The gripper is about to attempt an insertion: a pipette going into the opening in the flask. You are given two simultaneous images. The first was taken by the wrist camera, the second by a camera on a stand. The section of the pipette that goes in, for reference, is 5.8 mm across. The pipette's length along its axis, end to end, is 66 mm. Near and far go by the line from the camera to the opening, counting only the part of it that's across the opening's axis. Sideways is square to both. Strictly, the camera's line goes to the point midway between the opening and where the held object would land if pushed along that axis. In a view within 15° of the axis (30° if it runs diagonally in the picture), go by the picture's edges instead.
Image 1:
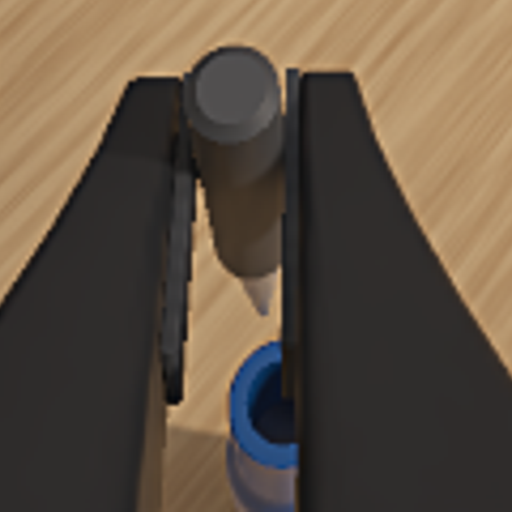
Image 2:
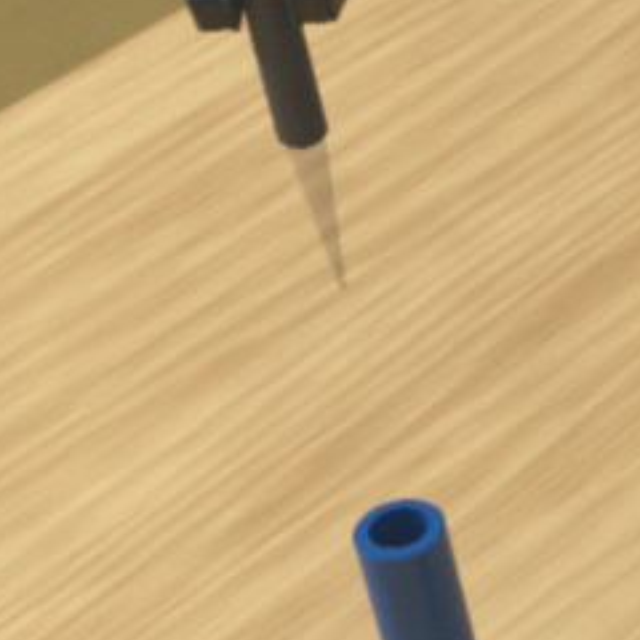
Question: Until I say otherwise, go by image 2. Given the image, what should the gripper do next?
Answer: It's lined up and straight, so push it straight in.
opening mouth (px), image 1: x=284, y=401
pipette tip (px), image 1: x=263, y=311
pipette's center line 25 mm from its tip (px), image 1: x=254, y=244
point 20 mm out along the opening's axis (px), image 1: x=280, y=367
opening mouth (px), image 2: x=398, y=527
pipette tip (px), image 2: x=342, y=287
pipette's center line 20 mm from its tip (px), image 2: x=313, y=175
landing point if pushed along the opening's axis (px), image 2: x=406, y=526
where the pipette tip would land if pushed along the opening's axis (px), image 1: x=274, y=402
